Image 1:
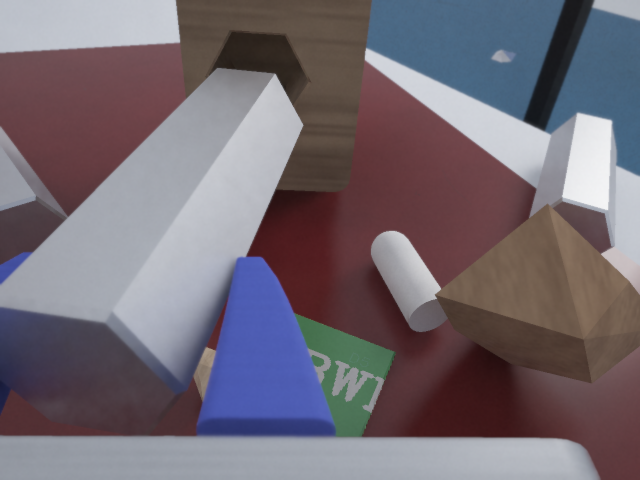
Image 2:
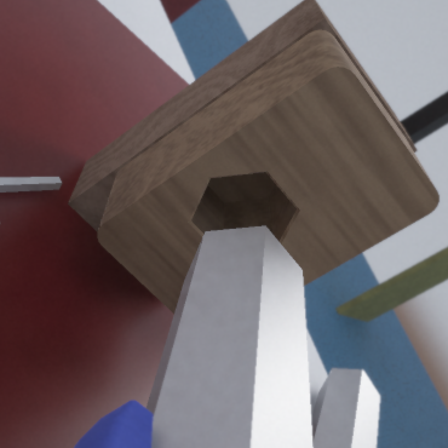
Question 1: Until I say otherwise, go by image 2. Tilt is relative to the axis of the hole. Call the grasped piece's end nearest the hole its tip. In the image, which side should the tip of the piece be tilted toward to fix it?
Left

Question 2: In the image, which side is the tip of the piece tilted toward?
Right

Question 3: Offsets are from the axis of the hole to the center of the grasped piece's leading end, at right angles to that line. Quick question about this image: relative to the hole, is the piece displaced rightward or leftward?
It's displaced leftward.

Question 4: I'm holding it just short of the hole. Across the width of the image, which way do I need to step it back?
To the right.

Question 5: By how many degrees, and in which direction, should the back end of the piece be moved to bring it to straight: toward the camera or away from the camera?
8.9°, away from the camera

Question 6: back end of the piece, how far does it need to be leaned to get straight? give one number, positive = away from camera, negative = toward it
+8.9°
